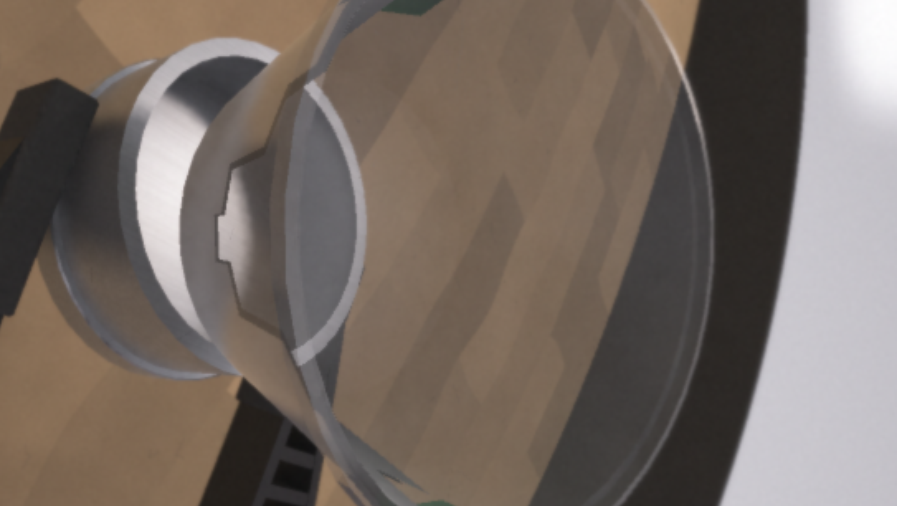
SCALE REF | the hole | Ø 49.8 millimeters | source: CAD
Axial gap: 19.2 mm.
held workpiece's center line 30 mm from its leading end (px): (500, 237)
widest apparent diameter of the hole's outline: 305 px
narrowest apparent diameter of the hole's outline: 216 px
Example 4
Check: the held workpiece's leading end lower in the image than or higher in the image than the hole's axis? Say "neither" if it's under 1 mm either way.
lower
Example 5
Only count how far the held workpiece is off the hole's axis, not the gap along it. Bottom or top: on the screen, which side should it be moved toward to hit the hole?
top
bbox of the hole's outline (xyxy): [136, 56, 356, 357]
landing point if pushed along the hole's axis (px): (242, 244)
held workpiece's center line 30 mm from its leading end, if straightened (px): (538, 213)
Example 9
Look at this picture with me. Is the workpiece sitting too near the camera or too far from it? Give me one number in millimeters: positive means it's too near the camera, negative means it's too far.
+6 mm
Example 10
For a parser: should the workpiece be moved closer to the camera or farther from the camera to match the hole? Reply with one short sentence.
It should be moved farther from the camera.
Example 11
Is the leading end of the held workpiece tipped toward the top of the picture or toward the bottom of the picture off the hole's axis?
up
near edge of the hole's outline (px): (138, 220)
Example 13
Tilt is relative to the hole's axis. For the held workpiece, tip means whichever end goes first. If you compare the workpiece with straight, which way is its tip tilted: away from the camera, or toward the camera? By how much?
Away from the camera, 16 degrees
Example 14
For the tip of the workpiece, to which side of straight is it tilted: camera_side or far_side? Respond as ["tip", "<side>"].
["tip", "far_side"]
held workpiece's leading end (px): (337, 233)
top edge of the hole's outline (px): (238, 55)
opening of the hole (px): (262, 203)
